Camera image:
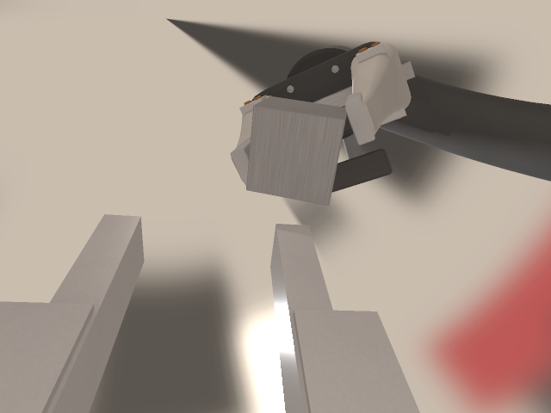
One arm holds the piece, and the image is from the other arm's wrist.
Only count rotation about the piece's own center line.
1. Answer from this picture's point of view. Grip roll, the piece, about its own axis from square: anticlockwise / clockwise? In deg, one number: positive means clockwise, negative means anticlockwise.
+31
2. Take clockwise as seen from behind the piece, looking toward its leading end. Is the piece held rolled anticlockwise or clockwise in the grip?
Anticlockwise
